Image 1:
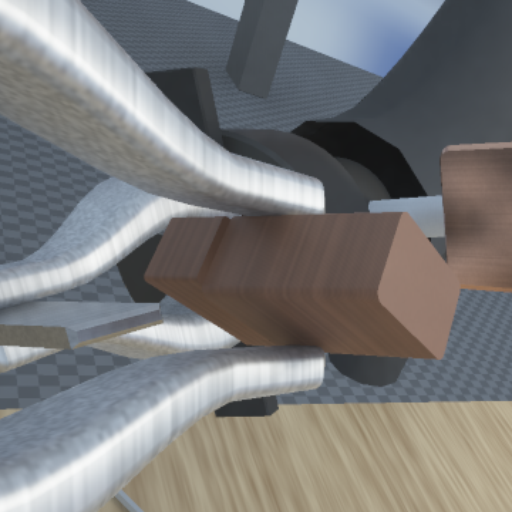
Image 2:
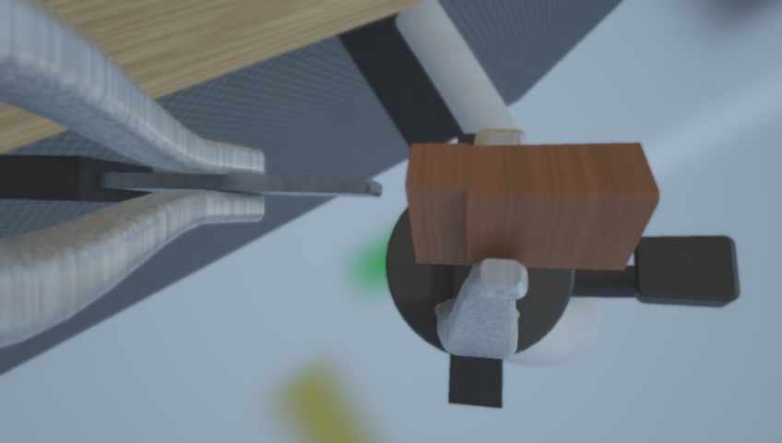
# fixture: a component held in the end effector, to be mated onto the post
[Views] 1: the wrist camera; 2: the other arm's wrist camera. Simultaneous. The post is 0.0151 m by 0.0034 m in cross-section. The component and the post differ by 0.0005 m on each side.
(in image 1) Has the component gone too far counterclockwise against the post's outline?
No

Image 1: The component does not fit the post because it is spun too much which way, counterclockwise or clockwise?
clockwise

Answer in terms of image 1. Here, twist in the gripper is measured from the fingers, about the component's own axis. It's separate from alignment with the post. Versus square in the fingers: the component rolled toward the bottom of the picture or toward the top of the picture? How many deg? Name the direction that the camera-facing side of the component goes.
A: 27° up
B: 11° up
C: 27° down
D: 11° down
A

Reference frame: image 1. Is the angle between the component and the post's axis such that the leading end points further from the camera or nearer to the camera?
nearer

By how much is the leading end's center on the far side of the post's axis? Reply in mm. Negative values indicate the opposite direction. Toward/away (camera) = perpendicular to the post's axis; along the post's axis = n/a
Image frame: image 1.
8.5
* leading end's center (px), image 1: [212, 285]
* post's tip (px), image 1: [121, 325]
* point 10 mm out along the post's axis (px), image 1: [169, 326]
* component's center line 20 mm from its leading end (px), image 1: [316, 287]
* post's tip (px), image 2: [376, 188]
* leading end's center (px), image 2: [413, 207]
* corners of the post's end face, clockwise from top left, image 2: [370, 181], [382, 186], [382, 193], [370, 189]
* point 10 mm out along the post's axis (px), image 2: [423, 189]
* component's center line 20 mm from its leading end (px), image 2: [522, 208]
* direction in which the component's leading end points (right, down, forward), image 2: [-0.98, -0.01, 0.18]
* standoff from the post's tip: 9.1 mm
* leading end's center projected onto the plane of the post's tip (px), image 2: [366, 206]
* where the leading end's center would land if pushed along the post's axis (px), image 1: [170, 285]

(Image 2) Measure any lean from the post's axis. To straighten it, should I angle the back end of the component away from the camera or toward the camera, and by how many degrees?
Away from the camera, 2 degrees

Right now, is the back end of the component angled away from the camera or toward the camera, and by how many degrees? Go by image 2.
Toward the camera, 2 degrees

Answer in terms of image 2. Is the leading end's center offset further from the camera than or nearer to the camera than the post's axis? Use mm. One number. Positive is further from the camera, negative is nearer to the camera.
-9.9

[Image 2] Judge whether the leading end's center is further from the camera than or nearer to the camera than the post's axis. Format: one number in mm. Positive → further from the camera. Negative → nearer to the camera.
-9.9
